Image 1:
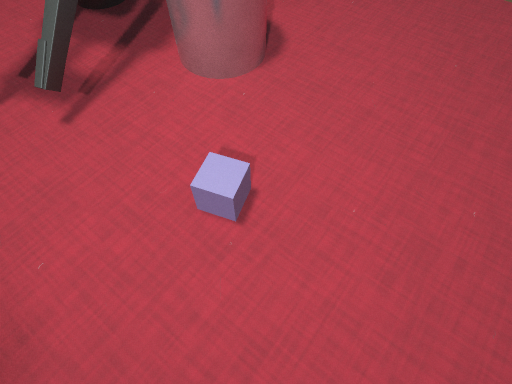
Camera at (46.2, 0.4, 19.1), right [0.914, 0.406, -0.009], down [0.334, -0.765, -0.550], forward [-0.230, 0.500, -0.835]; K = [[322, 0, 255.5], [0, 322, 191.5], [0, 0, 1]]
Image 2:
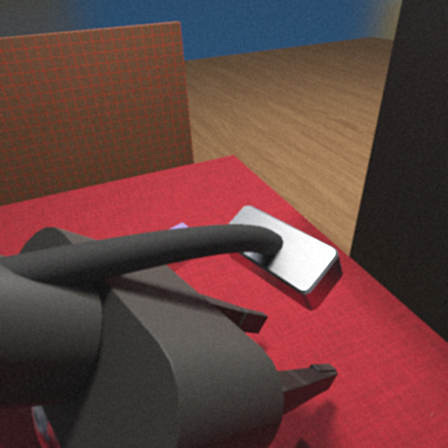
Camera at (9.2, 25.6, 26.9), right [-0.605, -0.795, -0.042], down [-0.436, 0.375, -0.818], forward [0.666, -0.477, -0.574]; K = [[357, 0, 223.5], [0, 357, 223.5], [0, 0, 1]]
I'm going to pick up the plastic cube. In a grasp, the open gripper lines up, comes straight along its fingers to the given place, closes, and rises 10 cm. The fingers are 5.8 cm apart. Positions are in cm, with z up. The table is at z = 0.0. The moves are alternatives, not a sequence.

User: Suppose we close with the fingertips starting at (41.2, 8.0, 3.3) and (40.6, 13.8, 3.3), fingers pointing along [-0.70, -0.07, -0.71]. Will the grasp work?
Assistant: No

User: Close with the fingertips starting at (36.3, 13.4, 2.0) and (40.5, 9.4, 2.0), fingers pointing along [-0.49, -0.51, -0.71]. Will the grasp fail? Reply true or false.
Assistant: true

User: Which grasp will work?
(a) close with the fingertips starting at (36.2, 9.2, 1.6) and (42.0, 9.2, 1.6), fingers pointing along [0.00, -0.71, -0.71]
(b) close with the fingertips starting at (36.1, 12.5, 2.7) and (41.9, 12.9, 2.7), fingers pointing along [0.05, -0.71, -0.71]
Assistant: (a)

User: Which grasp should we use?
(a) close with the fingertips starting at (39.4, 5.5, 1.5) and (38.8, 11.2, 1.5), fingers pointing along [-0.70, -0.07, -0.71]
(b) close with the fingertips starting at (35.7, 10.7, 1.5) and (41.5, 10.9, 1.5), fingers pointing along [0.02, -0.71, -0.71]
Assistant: (b)
